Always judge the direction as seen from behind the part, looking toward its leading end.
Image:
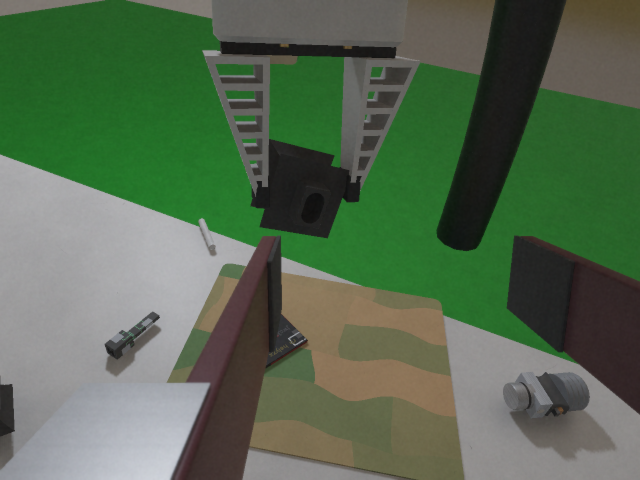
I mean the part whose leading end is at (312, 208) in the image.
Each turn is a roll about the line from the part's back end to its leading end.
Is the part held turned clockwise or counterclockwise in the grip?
Counterclockwise
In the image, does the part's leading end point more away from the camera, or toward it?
Toward
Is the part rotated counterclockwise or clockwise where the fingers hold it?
Counterclockwise
